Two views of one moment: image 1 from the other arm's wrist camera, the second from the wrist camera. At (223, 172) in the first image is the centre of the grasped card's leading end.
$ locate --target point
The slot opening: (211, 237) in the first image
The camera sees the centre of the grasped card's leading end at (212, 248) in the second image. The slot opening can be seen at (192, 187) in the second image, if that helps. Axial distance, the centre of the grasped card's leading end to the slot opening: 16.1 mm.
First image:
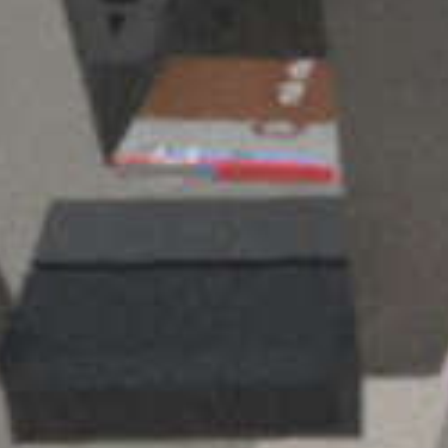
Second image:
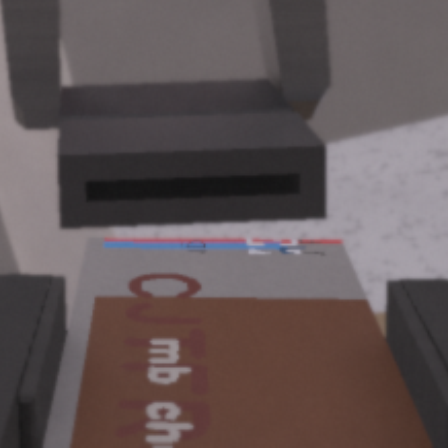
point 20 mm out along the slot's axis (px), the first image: (224, 157)
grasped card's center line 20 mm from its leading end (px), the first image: (253, 103)
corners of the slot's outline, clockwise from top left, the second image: (85, 181), (299, 173), (299, 194), (86, 201)
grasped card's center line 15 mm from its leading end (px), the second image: (221, 330)
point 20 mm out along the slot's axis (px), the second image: (220, 266)
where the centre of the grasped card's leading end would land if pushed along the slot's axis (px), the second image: (191, 187)
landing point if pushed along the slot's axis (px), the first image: (212, 237)
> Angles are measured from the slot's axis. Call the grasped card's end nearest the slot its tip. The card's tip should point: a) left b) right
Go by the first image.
b
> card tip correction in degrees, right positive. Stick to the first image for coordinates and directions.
6
